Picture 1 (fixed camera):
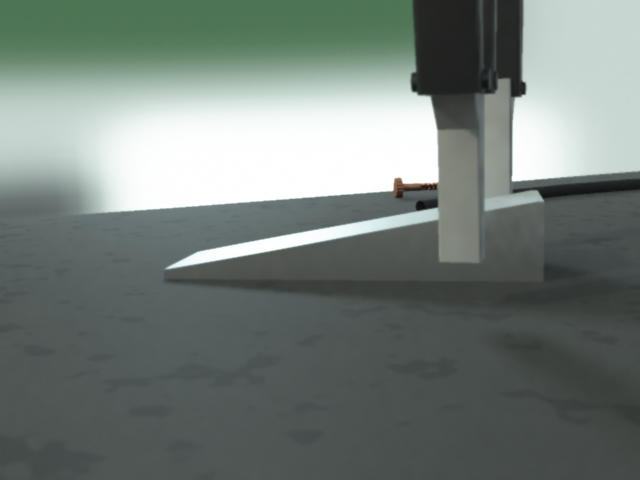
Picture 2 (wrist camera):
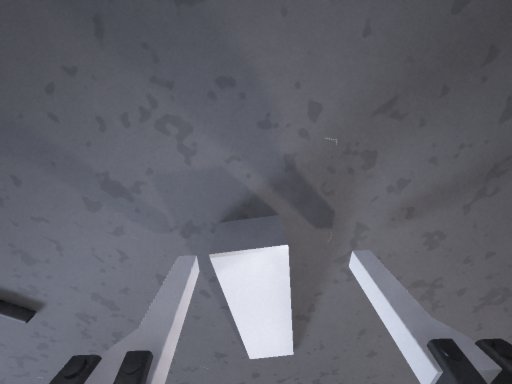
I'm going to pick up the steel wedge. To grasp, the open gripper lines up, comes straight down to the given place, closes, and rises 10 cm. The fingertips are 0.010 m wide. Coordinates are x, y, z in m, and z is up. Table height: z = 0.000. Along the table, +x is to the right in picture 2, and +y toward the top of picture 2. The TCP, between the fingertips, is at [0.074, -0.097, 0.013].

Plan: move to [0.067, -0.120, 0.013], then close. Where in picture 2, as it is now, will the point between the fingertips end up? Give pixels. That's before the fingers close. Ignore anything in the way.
[259, 296]

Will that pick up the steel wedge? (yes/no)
yes
